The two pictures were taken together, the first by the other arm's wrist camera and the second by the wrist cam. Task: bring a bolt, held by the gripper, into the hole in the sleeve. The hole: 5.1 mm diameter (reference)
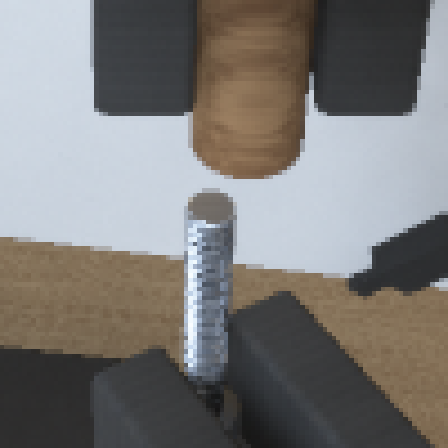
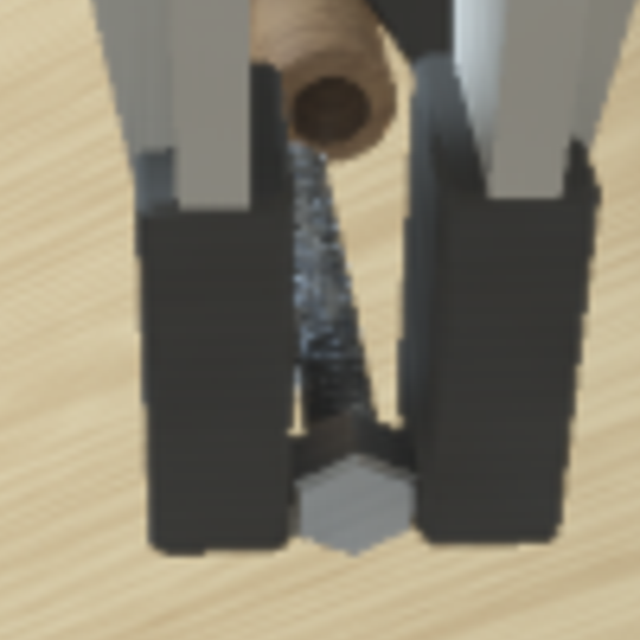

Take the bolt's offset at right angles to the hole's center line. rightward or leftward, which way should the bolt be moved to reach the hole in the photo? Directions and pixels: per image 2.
rightward
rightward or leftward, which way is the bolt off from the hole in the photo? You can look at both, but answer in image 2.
leftward
